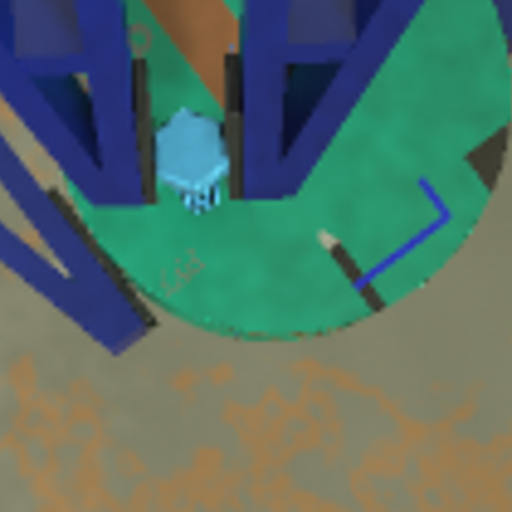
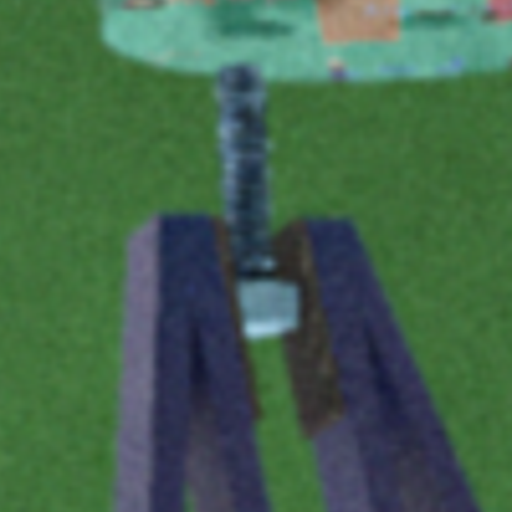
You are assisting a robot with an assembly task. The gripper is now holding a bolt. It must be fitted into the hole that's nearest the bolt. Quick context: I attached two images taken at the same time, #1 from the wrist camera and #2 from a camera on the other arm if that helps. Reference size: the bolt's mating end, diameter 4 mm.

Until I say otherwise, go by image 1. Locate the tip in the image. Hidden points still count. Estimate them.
x=199, y=193
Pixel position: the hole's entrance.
x=192, y=156
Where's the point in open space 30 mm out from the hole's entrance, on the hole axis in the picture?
x=190, y=110
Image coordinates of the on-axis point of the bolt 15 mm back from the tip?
x=193, y=163
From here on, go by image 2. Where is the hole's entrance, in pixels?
x=257, y=30
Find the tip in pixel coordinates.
x=240, y=68
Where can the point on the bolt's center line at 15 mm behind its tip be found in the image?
x=249, y=248
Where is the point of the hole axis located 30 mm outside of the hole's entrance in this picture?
x=274, y=403
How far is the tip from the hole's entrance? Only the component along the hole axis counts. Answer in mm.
2 mm
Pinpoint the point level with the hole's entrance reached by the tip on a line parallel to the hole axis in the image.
x=239, y=39
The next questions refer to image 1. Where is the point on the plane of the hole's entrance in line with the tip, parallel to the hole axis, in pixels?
x=199, y=195
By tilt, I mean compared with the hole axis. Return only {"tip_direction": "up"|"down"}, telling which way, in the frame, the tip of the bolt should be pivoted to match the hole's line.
{"tip_direction": "up"}
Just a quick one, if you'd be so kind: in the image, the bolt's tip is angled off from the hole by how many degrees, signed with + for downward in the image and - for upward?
+4°
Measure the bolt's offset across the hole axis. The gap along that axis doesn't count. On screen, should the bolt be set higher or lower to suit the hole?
higher
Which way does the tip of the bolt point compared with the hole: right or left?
Right
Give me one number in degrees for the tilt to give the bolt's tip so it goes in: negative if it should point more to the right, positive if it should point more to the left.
+2°
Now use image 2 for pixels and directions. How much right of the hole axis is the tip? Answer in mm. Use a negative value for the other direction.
-2
